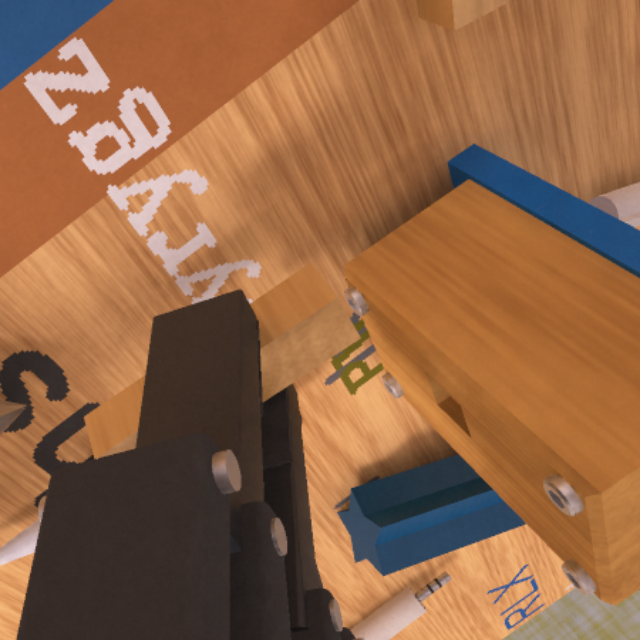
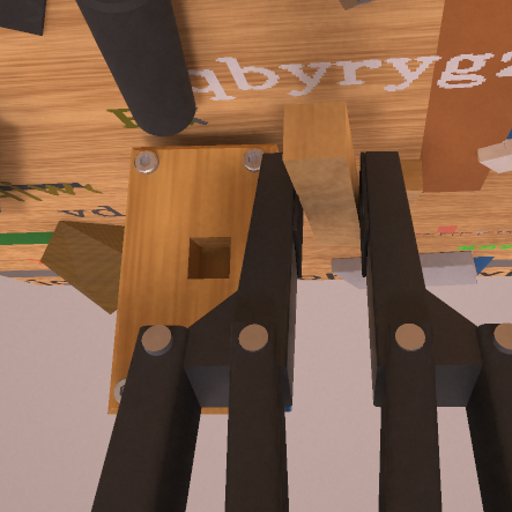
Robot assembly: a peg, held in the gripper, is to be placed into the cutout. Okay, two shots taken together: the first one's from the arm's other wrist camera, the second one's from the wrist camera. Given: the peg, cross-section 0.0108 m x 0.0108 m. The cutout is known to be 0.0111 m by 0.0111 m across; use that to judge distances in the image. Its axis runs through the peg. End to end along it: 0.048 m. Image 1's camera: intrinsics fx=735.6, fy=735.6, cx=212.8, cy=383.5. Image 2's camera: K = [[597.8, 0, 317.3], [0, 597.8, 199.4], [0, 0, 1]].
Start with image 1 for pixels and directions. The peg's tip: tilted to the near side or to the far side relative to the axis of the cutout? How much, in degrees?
Near side, 7°
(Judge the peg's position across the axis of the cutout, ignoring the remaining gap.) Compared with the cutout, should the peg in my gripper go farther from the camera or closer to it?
It should go farther from the camera.
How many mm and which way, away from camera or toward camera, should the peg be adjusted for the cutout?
22.6 mm away from the camera.
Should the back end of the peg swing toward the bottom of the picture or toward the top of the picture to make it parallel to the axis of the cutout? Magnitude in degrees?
Down, 2°
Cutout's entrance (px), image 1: (448, 405)
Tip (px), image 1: (335, 300)
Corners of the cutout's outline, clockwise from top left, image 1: (425, 372), (460, 405), (471, 438), (437, 404)
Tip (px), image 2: (340, 224)
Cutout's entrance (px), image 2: (209, 257)
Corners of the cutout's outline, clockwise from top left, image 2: (189, 237), (231, 236), (229, 278), (187, 279)
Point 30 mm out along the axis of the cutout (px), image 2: (177, 231)
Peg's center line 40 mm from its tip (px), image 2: (320, 151)
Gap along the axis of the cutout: 10.1 mm
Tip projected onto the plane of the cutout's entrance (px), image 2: (341, 234)
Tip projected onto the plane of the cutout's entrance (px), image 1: (385, 266)
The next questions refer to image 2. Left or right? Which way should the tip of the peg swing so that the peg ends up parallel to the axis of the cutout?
Left
